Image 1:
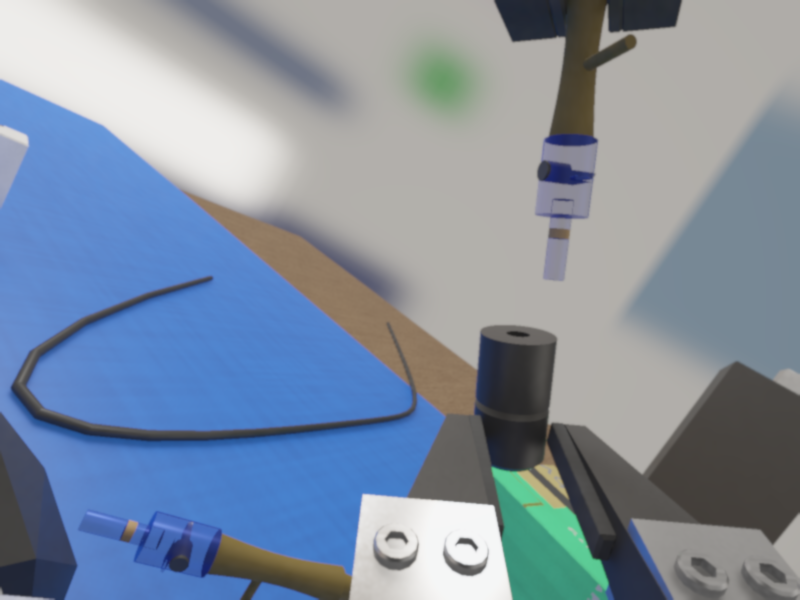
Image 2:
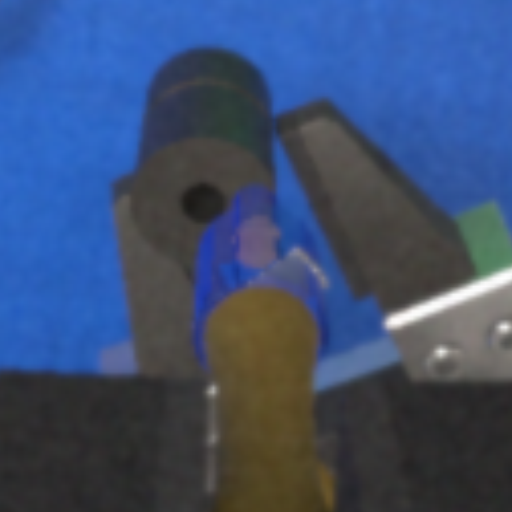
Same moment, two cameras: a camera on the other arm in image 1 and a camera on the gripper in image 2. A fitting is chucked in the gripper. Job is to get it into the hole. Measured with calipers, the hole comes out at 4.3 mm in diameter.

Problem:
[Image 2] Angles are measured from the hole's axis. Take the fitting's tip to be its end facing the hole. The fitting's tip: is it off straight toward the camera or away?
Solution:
Away, by 6°.
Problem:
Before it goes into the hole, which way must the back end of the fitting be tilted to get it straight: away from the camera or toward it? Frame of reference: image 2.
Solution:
The back end must be tilted 6° away from the camera.
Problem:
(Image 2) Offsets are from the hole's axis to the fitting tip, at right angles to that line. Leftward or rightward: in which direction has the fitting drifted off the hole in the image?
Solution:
Rightward
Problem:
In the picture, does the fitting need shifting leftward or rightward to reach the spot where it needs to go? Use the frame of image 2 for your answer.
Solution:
It needs shifting leftward.
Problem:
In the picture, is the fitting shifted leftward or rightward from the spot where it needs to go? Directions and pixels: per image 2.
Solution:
It's shifted rightward.
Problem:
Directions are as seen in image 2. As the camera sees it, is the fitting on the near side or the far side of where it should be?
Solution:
the near side
